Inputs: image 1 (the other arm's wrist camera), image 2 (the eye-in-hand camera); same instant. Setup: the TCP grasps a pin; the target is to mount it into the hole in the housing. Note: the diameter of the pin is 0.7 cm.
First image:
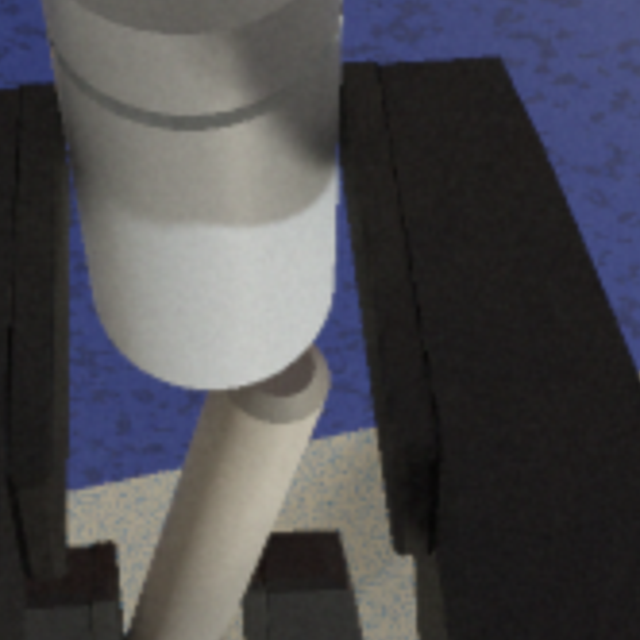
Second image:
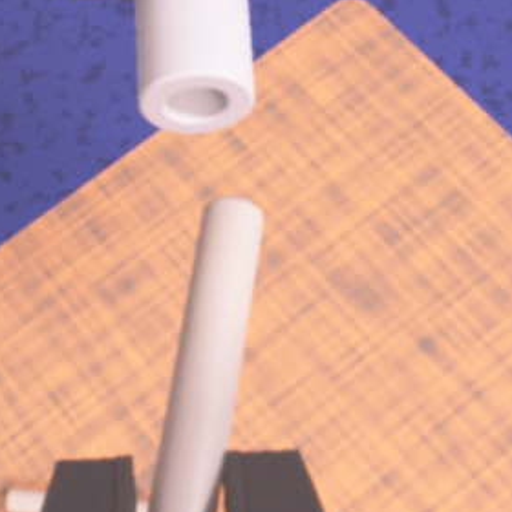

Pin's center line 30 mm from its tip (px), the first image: (195, 580)
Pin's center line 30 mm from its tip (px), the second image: (191, 460)
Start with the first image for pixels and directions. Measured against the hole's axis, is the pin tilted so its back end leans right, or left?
Left
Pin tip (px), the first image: (277, 363)
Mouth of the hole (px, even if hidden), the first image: (212, 279)
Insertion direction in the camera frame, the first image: [-0.04, -0.61, -0.79]
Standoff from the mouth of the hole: 12.8 mm
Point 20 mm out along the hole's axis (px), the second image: (206, 266)
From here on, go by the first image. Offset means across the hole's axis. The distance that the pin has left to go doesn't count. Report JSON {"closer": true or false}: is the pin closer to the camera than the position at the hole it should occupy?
{"closer": false}
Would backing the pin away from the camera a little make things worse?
Yes
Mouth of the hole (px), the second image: (196, 105)
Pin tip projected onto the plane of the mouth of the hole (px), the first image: (276, 266)
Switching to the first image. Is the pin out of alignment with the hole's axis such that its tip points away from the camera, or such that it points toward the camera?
Away
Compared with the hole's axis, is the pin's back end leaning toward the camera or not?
Yes
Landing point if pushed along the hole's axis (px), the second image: (227, 106)
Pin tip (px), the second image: (234, 206)
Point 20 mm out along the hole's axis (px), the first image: (223, 423)
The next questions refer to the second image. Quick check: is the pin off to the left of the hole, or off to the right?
It's off to the right.
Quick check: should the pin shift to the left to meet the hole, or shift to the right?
It should shift to the left.
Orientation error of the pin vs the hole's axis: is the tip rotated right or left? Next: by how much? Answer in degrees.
Right, 12 degrees
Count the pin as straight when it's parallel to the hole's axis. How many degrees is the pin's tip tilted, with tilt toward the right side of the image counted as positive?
12°
